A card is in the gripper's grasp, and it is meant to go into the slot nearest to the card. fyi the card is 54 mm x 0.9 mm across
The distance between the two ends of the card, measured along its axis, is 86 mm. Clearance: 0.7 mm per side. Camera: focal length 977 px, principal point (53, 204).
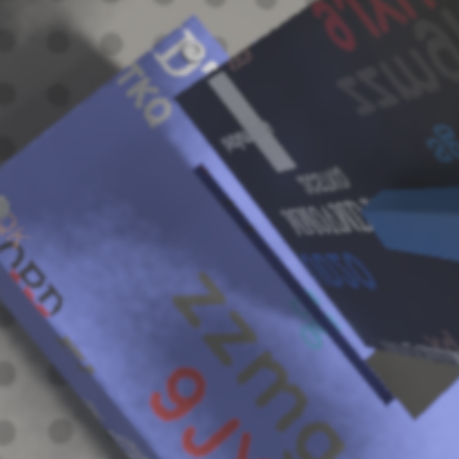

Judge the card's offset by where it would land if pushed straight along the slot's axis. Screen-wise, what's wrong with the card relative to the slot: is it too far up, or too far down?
It's too far up on the screen.
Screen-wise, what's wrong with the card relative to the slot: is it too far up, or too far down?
It's too far up on the screen.
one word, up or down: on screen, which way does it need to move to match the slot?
down
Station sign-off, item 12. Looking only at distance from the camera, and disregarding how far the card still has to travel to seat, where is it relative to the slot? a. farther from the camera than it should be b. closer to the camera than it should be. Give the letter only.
b
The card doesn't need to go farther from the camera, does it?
Yes, it does.
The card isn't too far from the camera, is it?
No, it isn't.
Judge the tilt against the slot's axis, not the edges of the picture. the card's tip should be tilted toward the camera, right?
yes
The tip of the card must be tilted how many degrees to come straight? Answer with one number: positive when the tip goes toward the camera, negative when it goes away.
+2°
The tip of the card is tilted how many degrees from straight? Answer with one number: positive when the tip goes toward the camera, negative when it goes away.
-2°
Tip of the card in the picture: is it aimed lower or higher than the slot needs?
higher
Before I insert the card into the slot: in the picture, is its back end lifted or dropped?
Dropped
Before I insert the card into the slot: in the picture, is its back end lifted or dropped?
Dropped
